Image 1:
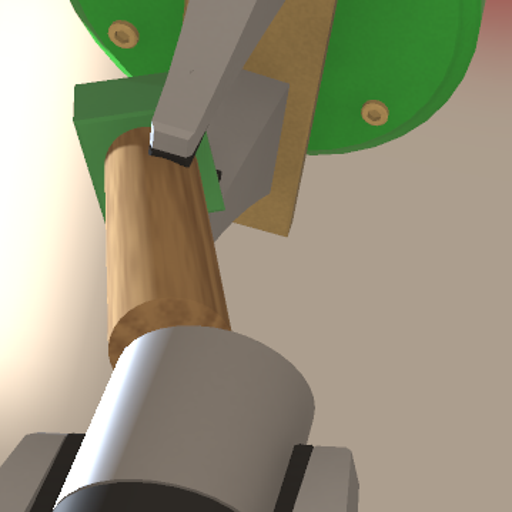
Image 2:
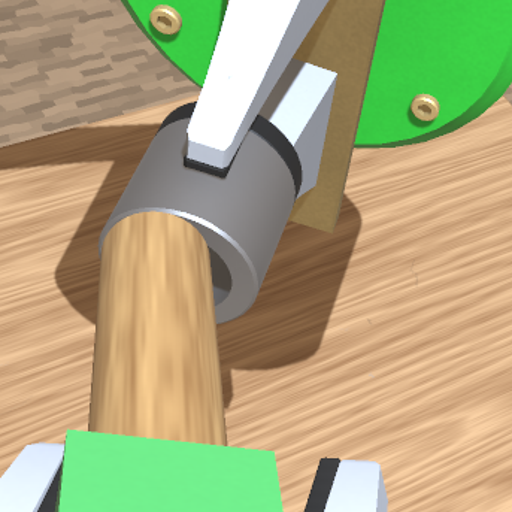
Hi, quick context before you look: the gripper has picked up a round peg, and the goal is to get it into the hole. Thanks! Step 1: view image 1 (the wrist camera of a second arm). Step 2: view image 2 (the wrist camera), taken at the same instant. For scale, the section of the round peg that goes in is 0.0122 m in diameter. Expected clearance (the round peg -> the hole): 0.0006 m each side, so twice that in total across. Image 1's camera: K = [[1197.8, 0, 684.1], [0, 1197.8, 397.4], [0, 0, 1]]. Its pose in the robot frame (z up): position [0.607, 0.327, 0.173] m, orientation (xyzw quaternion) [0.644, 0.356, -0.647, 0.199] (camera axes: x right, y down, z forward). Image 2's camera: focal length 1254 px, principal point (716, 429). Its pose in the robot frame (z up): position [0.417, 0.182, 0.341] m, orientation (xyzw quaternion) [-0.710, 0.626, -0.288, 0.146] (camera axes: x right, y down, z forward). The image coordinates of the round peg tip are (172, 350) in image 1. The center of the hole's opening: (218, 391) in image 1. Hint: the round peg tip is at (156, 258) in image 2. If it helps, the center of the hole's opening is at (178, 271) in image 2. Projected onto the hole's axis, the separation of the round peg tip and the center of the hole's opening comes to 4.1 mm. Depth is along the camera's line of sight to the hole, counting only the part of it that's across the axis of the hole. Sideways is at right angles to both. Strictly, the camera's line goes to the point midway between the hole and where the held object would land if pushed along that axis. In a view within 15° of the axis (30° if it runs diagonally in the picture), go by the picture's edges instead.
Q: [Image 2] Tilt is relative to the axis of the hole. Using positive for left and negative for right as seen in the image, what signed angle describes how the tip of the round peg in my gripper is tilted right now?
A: 10°
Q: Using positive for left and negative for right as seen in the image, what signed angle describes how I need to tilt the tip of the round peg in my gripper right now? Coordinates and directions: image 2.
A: -10°
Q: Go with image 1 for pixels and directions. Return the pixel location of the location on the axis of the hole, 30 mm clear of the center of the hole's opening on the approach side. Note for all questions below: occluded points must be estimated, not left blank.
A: (281, 210)
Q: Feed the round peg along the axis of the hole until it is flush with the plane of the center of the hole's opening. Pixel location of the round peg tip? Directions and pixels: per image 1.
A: (161, 378)
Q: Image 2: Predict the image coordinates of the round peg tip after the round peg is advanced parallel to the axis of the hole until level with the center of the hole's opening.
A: (167, 236)
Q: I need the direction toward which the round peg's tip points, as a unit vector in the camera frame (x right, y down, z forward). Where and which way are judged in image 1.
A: [0.39, 0.49, -0.78]
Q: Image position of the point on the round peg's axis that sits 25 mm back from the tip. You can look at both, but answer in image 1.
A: (162, 255)
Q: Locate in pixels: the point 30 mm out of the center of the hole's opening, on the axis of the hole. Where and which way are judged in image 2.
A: (94, 447)
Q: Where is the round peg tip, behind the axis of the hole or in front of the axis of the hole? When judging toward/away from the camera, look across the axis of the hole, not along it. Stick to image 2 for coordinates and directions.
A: In front
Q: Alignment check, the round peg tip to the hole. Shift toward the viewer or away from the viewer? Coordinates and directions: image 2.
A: Away
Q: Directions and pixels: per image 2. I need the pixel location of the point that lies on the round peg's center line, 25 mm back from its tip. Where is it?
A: (157, 352)
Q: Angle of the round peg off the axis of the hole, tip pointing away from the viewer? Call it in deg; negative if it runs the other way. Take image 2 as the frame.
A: 25
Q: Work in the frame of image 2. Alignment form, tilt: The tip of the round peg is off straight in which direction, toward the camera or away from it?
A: The tip is off straight by 25° away from the camera.
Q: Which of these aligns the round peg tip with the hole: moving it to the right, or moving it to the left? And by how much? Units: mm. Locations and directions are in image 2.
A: Right, 2.9 mm
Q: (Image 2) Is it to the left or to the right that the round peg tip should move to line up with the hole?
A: Right
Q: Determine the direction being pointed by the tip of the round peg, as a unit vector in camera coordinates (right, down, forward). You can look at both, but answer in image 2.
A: [-0.35, -0.51, 0.78]
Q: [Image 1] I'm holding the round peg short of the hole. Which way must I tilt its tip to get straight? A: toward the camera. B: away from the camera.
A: B
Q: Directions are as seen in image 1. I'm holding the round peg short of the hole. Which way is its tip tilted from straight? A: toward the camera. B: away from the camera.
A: A
